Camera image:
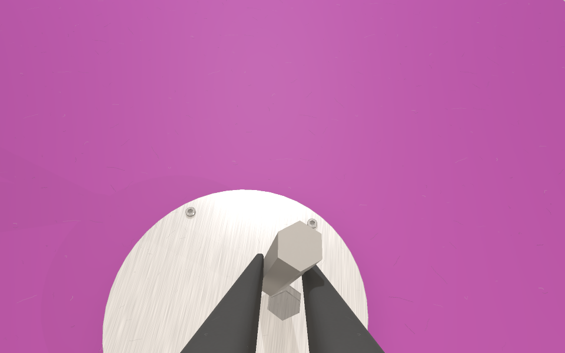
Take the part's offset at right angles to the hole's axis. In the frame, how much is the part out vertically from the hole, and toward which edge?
9.1 mm, toward the top edge
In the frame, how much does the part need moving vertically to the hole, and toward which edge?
9.1 mm, toward the bottom edge
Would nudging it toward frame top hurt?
Yes
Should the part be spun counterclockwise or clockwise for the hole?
Clockwise
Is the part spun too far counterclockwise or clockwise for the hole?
Counterclockwise
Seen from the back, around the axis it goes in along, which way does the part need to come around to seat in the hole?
Clockwise
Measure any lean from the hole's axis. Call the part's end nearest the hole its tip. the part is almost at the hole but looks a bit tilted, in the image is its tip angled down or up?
its tip is angled up.
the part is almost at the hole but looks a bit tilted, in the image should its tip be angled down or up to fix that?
its tip should be angled down.
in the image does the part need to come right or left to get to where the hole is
right
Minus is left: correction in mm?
7.0 mm
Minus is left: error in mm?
-7.0 mm
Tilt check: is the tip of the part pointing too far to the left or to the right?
left
